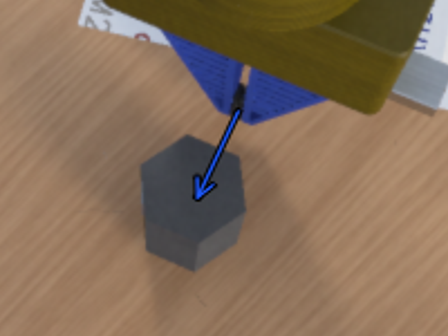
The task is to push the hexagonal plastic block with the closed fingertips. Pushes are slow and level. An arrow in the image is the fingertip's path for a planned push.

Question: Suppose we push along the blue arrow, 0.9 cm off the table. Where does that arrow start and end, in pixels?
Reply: From (238, 110) to (197, 197)

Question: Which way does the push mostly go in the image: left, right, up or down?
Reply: down

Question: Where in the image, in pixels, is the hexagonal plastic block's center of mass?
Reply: (190, 205)

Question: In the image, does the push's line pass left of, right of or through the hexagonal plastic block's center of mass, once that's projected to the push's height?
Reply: Through it

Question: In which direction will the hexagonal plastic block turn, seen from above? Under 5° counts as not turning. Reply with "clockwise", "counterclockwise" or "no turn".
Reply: no turn
